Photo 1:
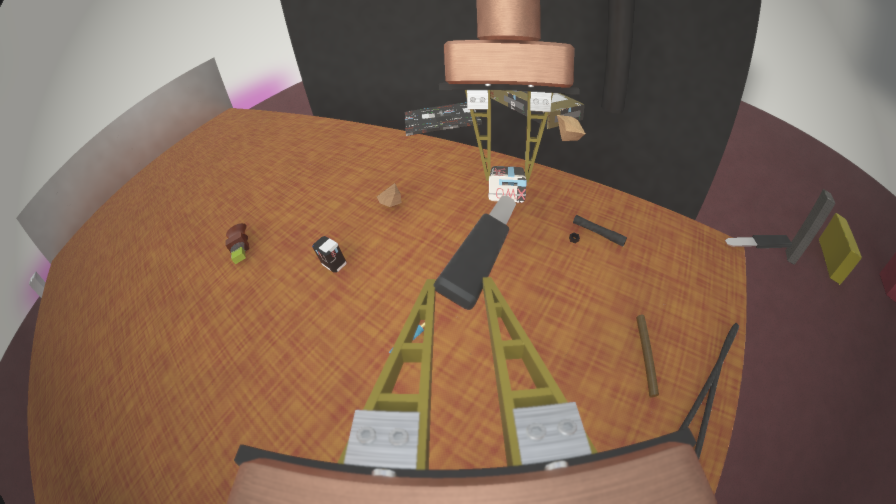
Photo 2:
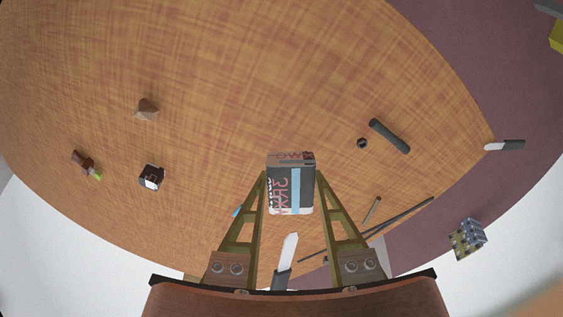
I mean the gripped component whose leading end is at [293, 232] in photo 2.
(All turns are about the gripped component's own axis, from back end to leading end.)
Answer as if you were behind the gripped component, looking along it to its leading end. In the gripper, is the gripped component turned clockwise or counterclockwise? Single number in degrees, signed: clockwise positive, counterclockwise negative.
27.1
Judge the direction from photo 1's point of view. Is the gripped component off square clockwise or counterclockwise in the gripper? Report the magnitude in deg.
Clockwise, 27.1°
